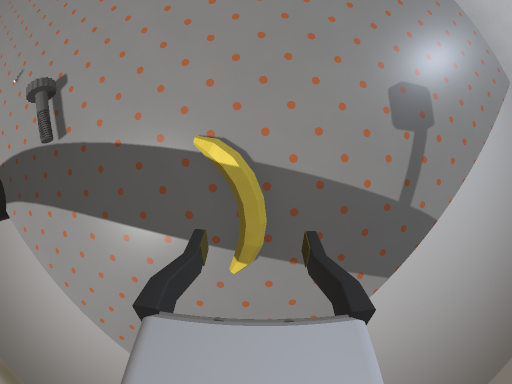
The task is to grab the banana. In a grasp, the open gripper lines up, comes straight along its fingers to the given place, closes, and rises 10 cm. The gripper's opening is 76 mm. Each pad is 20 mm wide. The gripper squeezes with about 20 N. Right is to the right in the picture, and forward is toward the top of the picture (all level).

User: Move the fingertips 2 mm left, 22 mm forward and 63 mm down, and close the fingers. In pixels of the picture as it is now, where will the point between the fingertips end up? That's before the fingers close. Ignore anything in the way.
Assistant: (253, 200)

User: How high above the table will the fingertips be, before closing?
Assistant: 8 mm

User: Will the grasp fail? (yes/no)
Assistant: no

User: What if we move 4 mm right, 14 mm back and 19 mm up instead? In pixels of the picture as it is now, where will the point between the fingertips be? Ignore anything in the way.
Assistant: (261, 267)

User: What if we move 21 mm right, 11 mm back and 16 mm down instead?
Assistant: (279, 245)
